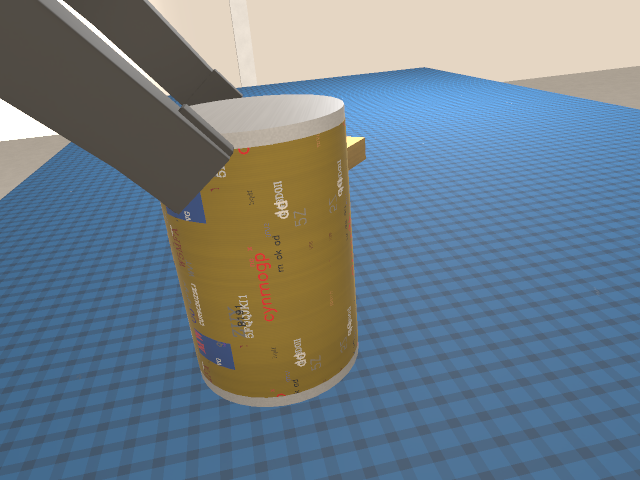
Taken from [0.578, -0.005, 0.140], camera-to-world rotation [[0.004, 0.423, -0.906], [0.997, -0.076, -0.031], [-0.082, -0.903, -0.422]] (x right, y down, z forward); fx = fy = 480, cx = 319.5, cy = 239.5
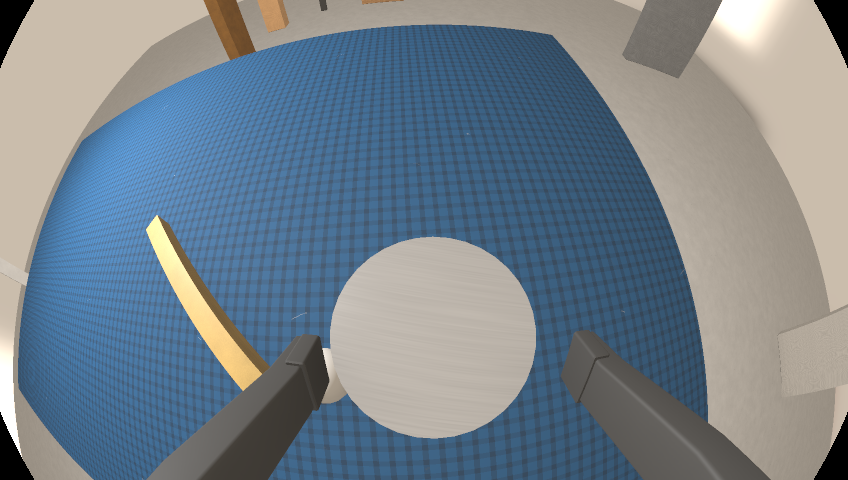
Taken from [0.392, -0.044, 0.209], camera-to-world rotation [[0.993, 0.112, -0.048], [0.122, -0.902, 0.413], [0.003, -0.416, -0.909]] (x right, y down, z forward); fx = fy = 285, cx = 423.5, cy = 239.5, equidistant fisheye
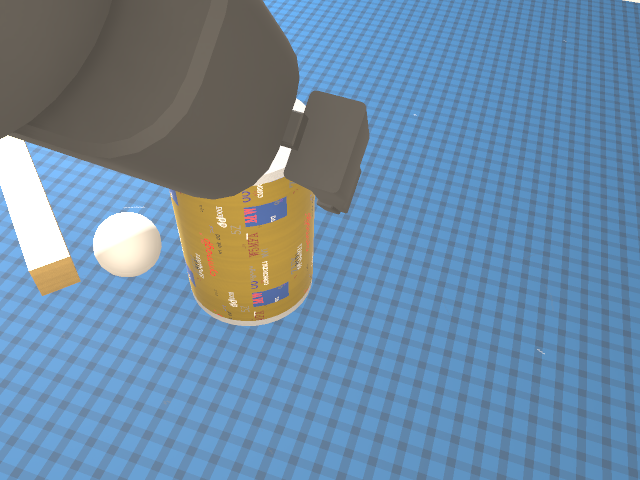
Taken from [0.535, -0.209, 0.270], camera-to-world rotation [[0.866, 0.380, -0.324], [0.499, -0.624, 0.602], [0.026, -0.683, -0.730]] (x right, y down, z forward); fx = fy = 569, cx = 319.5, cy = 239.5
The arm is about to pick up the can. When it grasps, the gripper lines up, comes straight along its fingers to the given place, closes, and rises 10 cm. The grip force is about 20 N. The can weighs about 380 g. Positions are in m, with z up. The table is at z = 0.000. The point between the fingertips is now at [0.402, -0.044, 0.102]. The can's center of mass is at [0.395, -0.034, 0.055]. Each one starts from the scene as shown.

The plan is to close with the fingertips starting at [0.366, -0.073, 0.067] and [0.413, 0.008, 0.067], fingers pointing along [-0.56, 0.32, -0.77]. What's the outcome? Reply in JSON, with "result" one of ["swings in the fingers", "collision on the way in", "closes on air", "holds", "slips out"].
{"result": "holds"}

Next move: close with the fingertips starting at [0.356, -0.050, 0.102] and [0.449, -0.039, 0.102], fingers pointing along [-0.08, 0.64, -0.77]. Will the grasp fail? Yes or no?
No

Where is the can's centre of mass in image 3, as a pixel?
[246, 211]

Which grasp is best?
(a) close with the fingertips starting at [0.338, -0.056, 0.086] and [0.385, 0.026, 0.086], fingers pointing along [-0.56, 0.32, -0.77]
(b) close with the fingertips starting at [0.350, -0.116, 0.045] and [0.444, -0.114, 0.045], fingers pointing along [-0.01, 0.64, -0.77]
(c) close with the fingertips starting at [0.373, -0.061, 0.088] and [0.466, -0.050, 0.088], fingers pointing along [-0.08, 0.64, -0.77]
(a)

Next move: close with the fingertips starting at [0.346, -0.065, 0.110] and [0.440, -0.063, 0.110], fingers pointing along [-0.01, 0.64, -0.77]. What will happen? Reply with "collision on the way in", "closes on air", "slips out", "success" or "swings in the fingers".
slips out

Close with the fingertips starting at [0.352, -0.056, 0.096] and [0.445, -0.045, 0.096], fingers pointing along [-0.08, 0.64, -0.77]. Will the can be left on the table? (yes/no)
no

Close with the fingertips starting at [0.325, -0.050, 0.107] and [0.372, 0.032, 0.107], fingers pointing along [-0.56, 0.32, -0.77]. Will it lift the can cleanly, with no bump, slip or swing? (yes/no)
no

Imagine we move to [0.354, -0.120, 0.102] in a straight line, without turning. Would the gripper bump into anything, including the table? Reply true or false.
false

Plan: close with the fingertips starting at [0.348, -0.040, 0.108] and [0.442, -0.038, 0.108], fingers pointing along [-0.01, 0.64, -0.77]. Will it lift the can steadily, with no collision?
Yes.
